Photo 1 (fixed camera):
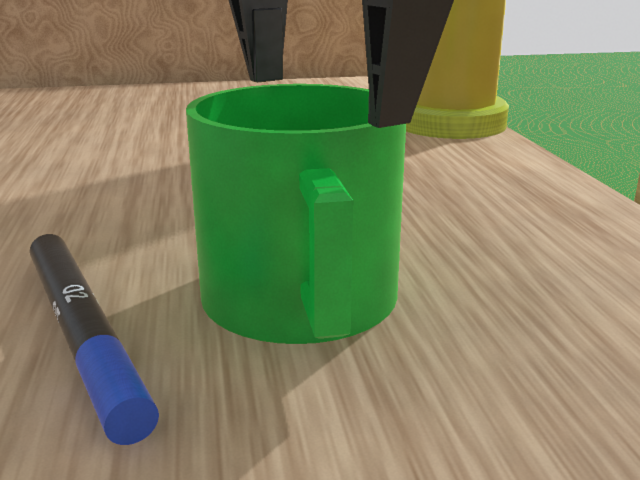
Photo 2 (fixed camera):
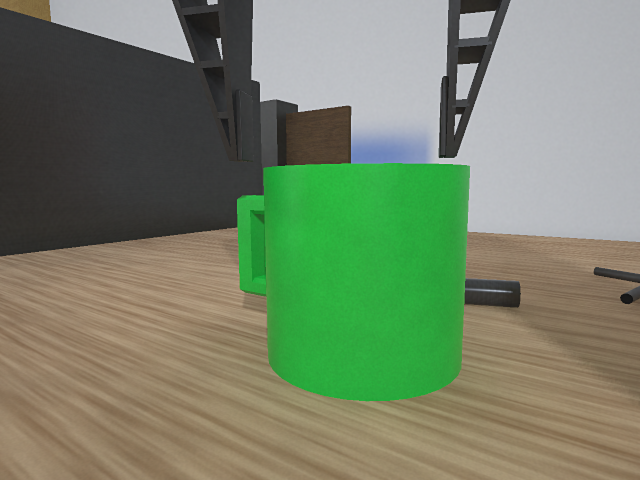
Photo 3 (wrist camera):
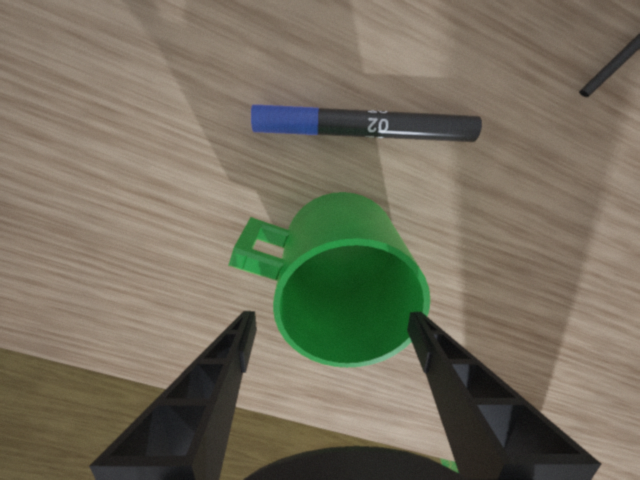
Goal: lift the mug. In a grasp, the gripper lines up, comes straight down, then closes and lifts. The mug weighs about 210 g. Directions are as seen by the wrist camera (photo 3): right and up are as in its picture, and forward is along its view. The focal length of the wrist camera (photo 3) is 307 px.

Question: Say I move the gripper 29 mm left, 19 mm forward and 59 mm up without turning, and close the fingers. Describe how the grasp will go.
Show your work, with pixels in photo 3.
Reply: Open fingertips: [213, 211] and [349, 212]
Their height above the table: 42 mm
Way in: a finger hits the mug at [358, 239].
Answer: A finger hits the mug on the way in.

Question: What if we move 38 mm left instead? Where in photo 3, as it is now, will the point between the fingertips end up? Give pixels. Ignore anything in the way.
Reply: [260, 320]

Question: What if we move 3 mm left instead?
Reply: [327, 320]

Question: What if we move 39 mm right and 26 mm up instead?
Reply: [406, 270]

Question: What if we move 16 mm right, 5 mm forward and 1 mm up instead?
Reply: [361, 315]
